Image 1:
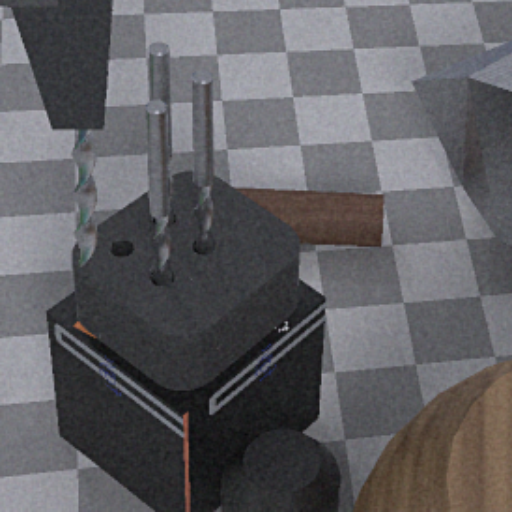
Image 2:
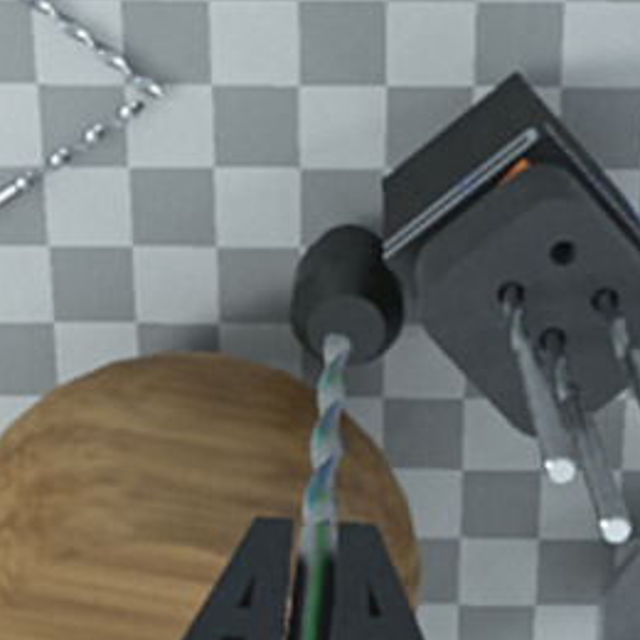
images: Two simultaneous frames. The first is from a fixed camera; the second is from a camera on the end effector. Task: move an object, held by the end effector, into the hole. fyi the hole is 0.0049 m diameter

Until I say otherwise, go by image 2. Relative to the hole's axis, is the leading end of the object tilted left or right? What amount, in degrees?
right, 2°
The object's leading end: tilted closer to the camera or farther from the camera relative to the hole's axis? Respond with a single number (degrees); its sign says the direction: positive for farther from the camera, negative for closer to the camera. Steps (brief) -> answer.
If it were straight, the object would be seen about 30° from end-on
It's seen about 33° from end-on
Its rear end leans 33 - 30 = 3° farther from the camera, so its leading end points closer to the camera
Answer: -3
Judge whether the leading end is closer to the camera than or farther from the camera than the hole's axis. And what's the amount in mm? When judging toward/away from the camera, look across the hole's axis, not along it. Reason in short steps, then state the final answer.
Image 2: leading end at (339, 341), hole at (563, 253)
Image 1: leading end at (85, 258), hole at (122, 248)
Let g be the gap along the axis, d the offset away from image 2's camera, and s the offset to the right in image 2
s ≈ -37.1 mm
In image 2 it looks 0.0 mm out along the axis: 0.46 g + 0.87 d + 0.19 s = 0.0
In image 1 it looks -1.3 mm out along the axis: 0.68 g + 0.13 d + 0.72 s = -1.3
Solving: g = 39.8 mm, d = -13.0 mm
Answer: closer, 13.0 mm
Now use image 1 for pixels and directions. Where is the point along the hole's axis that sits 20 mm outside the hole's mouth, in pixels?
(118, 182)
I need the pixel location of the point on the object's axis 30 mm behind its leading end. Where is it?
(83, 142)
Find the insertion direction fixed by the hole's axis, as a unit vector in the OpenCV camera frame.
[-0.15, 0.75, 0.64]
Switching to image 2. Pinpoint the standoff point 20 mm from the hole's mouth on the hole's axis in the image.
(587, 308)
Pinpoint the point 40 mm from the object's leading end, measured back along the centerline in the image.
(316, 562)
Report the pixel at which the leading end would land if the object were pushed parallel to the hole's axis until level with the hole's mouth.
(346, 222)
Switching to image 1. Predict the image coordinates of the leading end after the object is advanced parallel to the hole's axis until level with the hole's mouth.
(97, 397)
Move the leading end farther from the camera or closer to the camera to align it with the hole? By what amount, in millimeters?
farther, 38.8 mm
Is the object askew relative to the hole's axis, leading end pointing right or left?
left
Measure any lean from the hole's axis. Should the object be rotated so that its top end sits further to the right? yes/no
no
